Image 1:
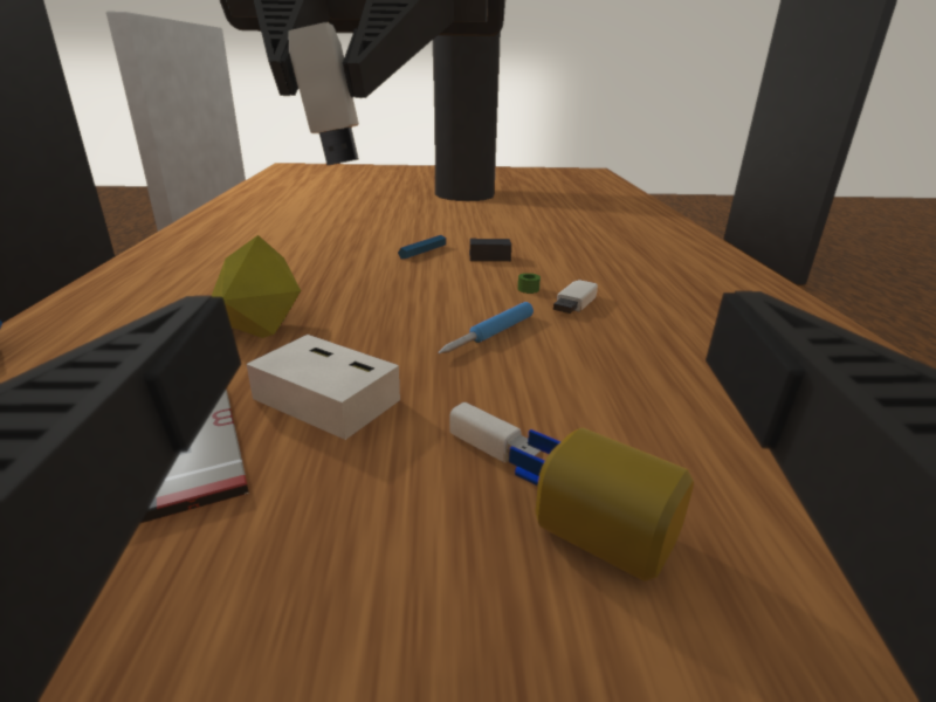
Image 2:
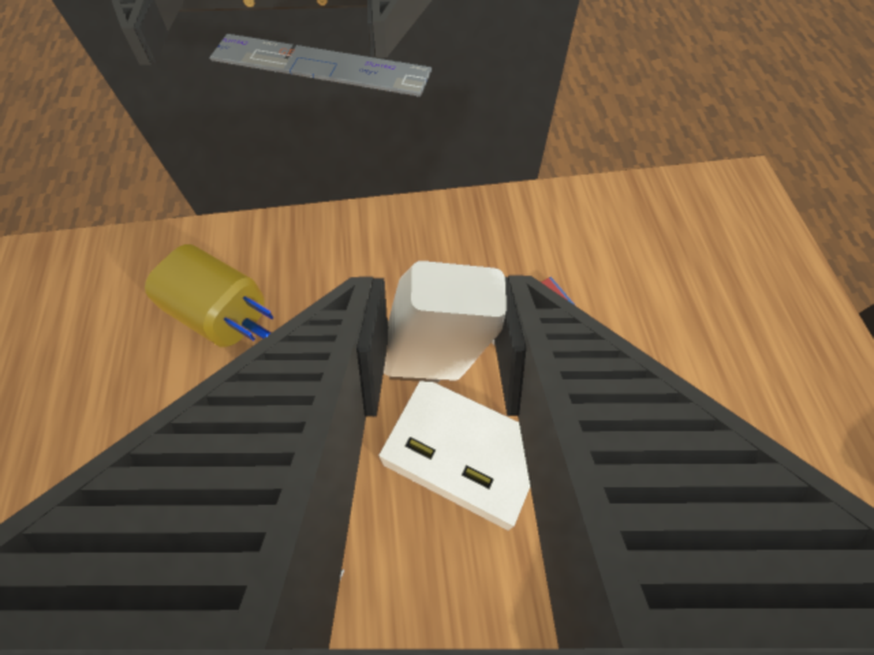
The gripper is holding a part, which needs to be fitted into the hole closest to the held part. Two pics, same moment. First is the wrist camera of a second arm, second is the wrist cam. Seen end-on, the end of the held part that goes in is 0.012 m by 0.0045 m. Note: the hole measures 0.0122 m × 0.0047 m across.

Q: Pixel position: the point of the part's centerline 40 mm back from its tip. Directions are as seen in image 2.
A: [450, 304]

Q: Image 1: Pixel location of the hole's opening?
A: [361, 366]

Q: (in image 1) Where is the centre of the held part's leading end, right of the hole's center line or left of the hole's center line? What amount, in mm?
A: left, 1.3 mm

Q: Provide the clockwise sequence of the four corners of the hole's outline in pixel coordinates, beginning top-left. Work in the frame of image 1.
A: [348, 365], [355, 360], [375, 368], [368, 372]

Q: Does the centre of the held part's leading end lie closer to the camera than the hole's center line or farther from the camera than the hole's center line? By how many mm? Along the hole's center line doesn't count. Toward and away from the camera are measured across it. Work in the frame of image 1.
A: farther, 3.5 mm

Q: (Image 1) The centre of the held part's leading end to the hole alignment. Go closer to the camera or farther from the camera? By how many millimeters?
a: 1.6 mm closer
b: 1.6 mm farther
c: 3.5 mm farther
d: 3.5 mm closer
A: d

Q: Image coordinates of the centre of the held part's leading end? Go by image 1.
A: [343, 162]

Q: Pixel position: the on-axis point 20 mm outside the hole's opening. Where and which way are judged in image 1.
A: [358, 326]

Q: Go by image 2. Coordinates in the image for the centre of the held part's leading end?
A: [414, 372]

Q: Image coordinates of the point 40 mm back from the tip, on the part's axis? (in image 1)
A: [315, 47]

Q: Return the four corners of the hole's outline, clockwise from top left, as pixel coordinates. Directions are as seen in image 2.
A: [409, 436], [436, 449], [431, 460], [403, 446]

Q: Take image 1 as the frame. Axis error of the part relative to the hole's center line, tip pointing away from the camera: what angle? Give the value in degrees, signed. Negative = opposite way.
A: -9

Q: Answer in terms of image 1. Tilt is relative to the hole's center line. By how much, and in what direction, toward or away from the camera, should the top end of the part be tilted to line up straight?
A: 9° toward the camera

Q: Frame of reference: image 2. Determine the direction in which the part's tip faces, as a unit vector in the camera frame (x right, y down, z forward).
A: [-0.19, 0.36, 0.91]

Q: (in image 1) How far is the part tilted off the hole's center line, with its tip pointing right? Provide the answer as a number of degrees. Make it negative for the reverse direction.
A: 10

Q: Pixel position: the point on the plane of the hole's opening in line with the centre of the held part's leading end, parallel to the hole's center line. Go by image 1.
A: [358, 363]

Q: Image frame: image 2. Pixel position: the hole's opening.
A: [420, 448]

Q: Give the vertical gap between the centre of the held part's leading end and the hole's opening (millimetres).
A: 87.8 mm

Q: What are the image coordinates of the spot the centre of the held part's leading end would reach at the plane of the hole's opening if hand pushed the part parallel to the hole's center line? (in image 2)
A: [425, 455]

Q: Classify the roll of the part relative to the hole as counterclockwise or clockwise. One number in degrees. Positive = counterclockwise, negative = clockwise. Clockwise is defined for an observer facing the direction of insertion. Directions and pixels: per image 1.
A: 27

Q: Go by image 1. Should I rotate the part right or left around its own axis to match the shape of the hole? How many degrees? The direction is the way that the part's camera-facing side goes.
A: left, 27°

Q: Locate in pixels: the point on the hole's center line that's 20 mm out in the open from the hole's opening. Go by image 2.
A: [417, 434]

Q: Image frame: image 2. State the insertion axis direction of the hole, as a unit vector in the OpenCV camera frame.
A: [0.01, 0.46, 0.89]
